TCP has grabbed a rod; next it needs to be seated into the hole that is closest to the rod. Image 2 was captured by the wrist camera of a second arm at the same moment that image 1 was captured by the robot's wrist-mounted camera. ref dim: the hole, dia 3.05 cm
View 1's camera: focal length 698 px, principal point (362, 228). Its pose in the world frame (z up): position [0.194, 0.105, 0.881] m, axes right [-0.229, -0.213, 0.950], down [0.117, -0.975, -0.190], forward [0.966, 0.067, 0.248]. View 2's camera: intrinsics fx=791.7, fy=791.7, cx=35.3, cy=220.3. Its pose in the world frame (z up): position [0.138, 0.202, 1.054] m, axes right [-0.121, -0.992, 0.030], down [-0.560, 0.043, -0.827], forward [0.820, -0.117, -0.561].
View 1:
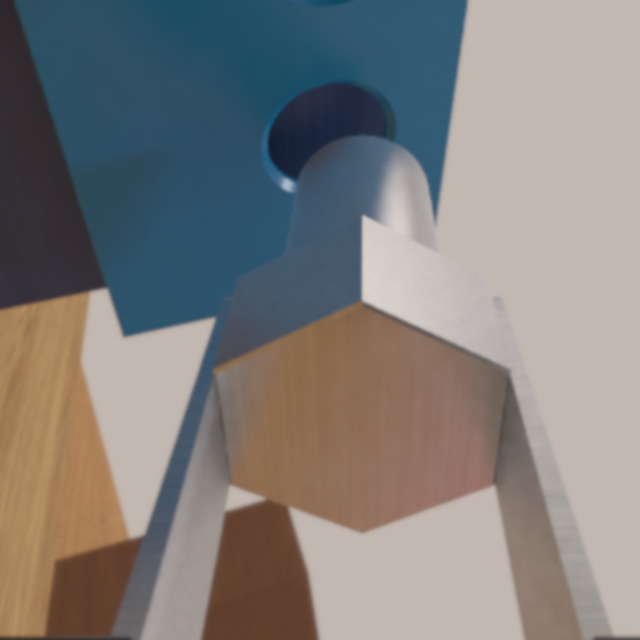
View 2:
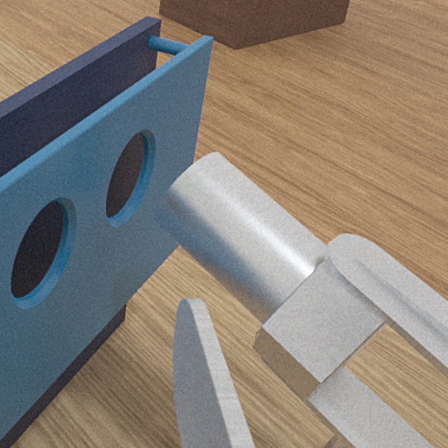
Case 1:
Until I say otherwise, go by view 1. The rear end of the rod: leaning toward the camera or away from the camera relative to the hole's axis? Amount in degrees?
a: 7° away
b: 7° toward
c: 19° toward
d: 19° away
c

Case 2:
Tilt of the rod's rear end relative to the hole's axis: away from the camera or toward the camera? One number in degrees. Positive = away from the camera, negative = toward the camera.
-19
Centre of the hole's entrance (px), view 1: (330, 141)
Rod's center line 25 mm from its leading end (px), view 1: (362, 256)

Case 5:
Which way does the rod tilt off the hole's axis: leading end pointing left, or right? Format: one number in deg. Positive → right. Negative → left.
12
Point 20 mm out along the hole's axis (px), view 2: (186, 197)
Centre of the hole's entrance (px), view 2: (131, 178)

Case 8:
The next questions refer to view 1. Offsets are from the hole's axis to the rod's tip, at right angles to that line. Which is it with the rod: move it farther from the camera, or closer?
Move it closer to the camera, 2.9 mm.

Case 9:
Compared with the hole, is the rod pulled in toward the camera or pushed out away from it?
Pushed out
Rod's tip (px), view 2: (187, 188)
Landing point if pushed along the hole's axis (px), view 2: (135, 170)
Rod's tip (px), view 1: (362, 196)
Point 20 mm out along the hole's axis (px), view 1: (355, 193)
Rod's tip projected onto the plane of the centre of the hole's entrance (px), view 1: (338, 148)
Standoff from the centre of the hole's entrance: 19.0 mm
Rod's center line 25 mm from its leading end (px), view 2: (245, 240)

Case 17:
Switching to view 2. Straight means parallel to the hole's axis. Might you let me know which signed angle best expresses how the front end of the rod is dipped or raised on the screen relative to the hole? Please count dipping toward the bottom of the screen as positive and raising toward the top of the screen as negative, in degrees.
-22°

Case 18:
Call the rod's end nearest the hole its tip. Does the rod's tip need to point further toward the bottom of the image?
Yes
